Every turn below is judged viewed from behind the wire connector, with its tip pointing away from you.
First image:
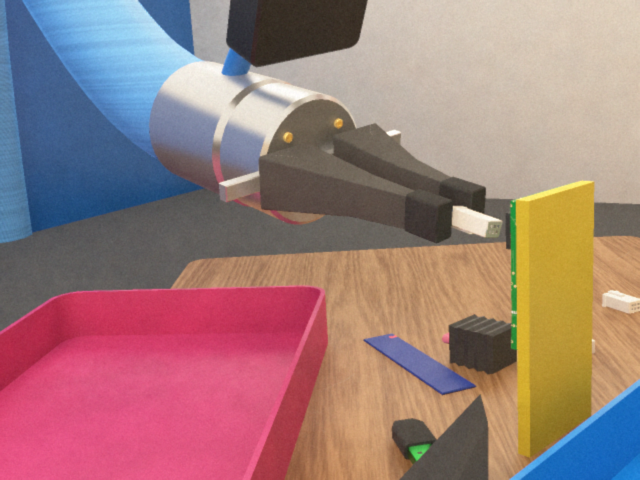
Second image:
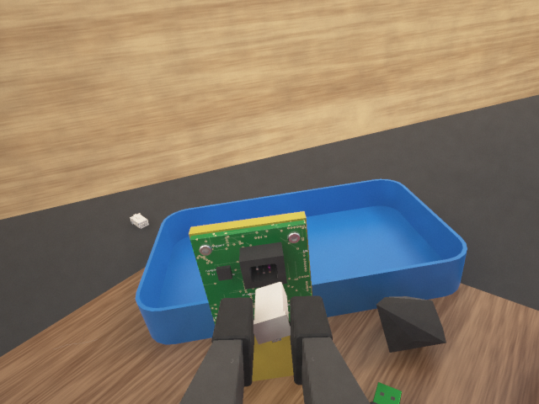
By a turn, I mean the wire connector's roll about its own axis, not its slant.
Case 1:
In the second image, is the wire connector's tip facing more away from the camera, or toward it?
away

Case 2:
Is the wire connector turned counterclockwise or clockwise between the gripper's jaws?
counterclockwise
